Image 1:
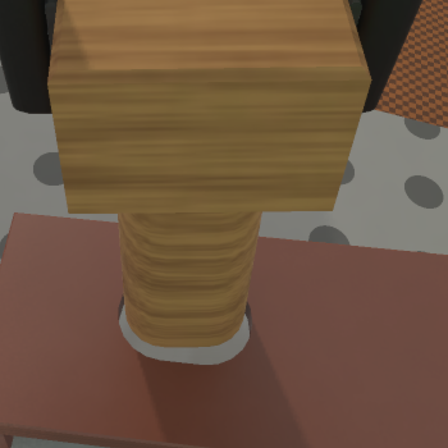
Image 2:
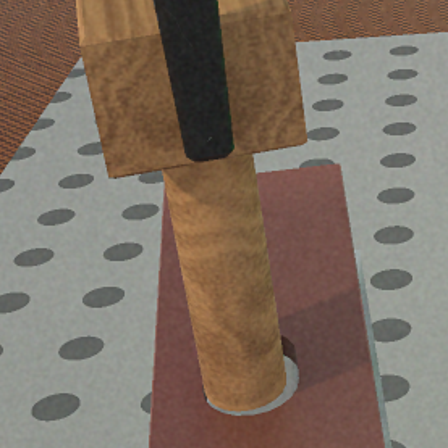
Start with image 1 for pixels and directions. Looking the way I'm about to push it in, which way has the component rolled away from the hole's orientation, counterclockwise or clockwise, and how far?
Counterclockwise, 7°.

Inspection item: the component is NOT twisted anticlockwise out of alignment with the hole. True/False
False

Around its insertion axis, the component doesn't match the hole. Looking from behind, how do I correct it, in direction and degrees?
Clockwise by 7°

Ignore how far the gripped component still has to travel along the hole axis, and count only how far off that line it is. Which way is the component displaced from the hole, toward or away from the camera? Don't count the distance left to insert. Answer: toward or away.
away

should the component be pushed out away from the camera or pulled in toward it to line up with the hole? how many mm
pulled in toward the camera, 1.4 mm

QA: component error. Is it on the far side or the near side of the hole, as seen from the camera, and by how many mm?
Far side, 1.4 mm
